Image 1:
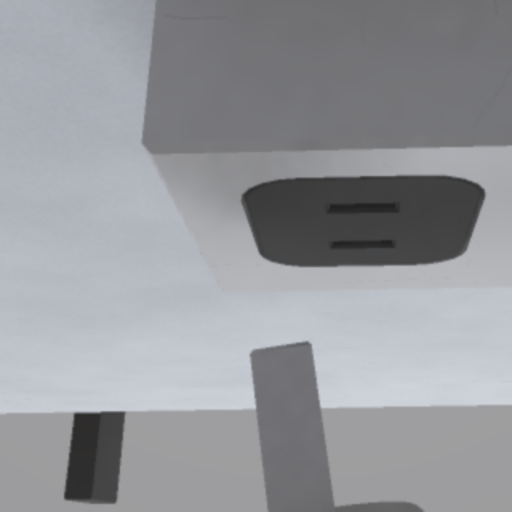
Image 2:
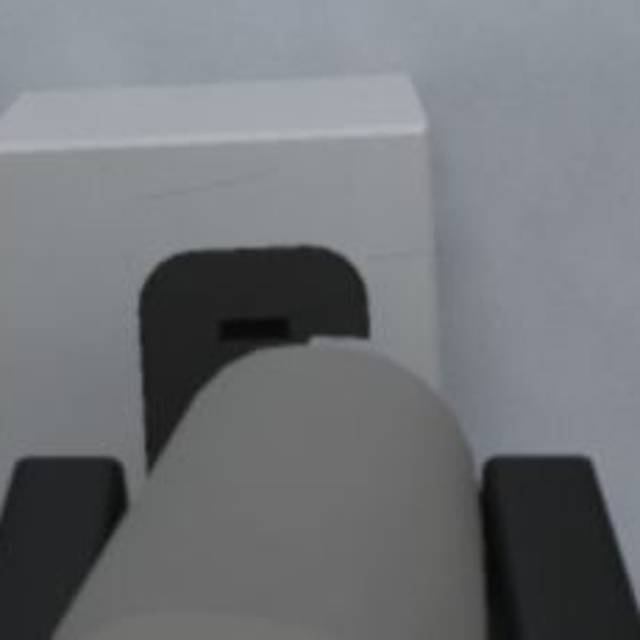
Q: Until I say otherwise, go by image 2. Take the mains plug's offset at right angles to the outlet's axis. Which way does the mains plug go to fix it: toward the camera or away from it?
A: Away from the camera, 4 mm.
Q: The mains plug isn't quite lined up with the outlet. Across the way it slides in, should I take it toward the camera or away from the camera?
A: away
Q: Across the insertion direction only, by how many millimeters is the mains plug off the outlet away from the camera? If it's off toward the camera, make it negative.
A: -4 mm
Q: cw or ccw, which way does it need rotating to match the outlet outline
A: ccw
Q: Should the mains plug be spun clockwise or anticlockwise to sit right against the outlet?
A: anticlockwise
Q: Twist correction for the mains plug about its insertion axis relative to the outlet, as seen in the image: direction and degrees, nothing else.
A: counterclockwise 2°
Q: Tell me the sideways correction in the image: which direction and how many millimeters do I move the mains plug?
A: Left, 9 mm
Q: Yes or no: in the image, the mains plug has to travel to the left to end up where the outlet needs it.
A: Yes
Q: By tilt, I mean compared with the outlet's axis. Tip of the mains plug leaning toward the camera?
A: No
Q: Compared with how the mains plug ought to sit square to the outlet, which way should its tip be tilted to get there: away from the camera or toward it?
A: Toward it
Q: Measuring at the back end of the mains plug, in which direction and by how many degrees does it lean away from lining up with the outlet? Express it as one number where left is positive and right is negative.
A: +8°
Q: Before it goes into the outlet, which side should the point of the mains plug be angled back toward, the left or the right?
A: It should be angled back toward the left.
